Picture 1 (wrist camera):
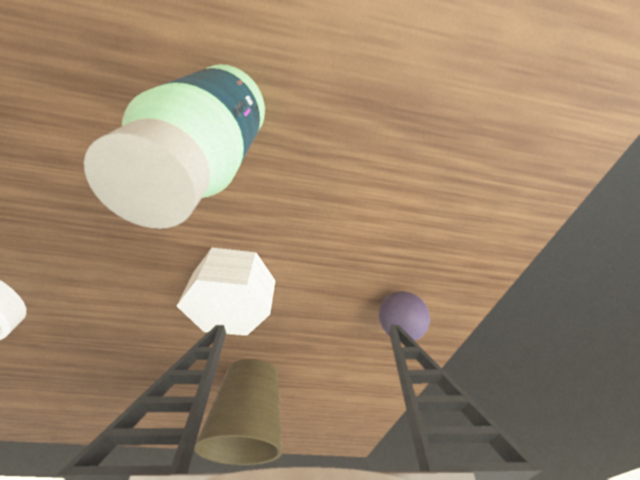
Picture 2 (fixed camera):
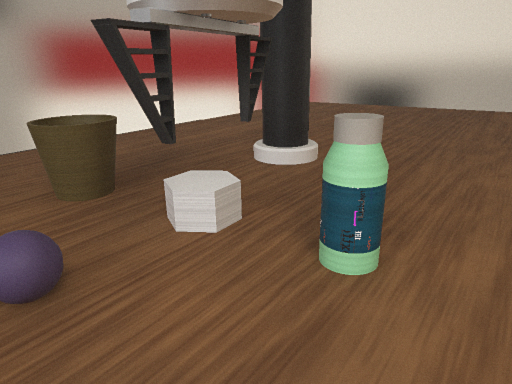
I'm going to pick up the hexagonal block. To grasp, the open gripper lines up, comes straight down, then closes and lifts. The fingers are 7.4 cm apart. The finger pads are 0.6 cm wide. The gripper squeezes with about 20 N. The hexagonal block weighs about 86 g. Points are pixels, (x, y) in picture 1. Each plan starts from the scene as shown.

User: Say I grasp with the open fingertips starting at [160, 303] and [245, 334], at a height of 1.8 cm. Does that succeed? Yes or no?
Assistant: No

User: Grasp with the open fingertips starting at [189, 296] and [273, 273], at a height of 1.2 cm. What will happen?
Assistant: It's held firmly, and lifts cleanly.

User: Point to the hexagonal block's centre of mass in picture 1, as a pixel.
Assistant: [229, 292]

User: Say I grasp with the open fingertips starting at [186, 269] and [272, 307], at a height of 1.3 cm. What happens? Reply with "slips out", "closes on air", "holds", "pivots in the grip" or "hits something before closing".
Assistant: holds

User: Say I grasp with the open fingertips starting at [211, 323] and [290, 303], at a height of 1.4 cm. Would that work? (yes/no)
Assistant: no

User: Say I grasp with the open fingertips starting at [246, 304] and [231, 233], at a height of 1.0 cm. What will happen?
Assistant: A finger hits the hexagonal block on the way in.

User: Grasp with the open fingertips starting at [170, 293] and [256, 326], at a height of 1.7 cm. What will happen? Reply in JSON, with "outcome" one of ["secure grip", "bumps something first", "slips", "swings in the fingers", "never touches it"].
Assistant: {"outcome": "slips"}

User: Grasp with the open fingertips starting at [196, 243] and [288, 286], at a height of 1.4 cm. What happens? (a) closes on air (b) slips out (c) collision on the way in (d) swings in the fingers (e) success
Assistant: b

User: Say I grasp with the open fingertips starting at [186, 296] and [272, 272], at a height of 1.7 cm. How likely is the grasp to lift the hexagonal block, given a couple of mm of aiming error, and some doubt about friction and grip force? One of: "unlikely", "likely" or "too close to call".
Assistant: likely

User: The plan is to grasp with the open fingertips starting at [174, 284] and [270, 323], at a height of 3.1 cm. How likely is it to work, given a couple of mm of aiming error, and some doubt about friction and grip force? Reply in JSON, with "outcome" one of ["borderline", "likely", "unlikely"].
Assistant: {"outcome": "likely"}
